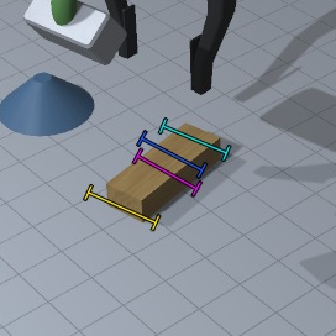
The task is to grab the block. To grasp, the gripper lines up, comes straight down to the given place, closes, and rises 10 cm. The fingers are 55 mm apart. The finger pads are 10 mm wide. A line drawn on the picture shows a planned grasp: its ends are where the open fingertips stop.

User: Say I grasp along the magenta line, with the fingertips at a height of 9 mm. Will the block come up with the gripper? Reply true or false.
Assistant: true
